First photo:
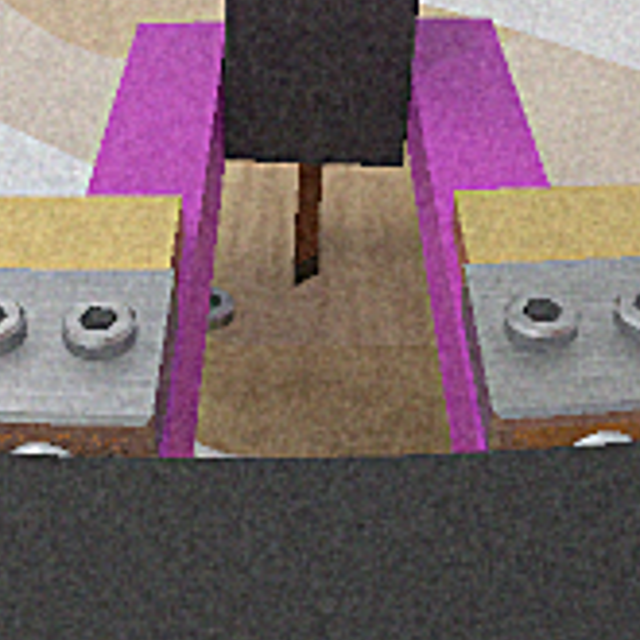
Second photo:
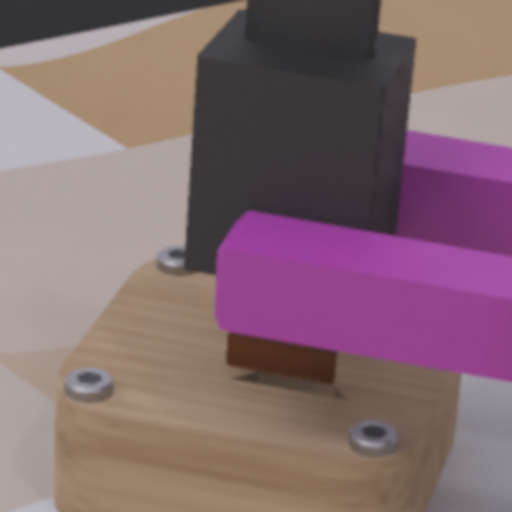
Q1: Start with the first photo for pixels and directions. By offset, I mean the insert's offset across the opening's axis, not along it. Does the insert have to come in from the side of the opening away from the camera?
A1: Yes
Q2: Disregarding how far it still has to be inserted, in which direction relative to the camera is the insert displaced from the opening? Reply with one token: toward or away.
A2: away
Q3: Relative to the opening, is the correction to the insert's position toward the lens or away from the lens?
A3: Toward the lens
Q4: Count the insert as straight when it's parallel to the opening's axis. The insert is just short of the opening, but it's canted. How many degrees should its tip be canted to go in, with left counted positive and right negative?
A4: -2°
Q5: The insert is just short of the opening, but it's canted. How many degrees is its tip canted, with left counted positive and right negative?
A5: +2°
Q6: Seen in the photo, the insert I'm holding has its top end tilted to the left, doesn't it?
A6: No
